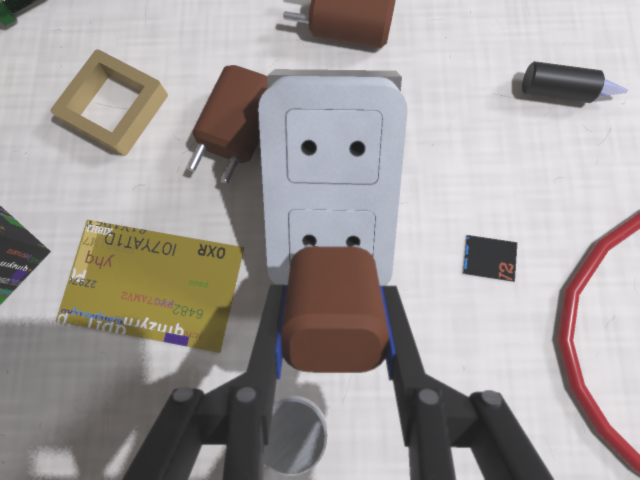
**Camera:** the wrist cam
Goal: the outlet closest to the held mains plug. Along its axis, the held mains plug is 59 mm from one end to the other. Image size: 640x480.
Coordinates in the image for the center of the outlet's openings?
(331,241)
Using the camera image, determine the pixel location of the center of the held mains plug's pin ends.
(332,248)
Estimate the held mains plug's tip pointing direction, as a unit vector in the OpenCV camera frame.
[0.01, -0.48, 0.88]
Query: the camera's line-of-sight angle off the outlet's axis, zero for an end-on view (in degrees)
27°
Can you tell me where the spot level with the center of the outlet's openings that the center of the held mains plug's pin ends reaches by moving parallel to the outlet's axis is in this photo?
(332,235)
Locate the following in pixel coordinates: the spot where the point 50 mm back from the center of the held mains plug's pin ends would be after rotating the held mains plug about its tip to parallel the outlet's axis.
(328,325)
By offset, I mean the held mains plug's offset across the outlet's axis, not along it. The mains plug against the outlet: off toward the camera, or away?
toward the camera
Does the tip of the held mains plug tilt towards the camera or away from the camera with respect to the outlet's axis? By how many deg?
Towards, 2°
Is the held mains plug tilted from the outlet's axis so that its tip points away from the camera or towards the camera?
Towards
